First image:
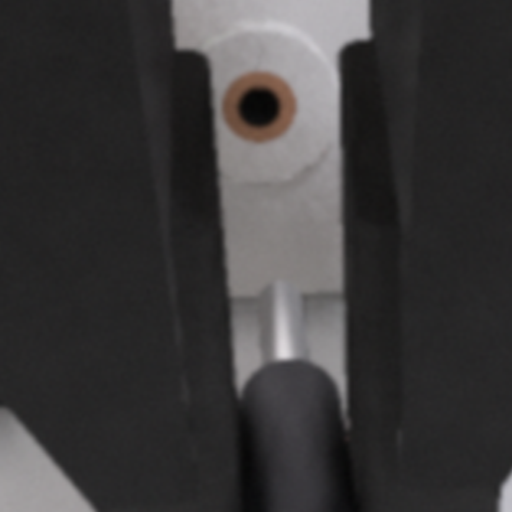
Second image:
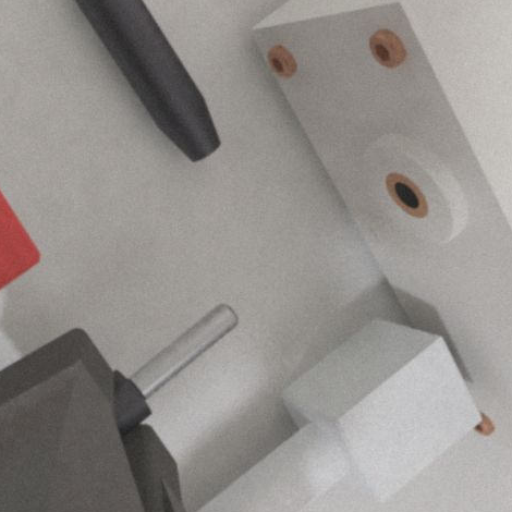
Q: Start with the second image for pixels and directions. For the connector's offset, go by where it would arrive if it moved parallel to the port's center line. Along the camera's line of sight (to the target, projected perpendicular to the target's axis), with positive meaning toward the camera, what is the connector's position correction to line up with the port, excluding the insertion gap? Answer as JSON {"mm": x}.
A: {"mm": 8.2}
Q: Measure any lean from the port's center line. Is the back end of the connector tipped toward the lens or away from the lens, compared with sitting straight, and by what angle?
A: Away from the lens, 2°
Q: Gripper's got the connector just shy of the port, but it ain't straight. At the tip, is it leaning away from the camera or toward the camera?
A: Toward
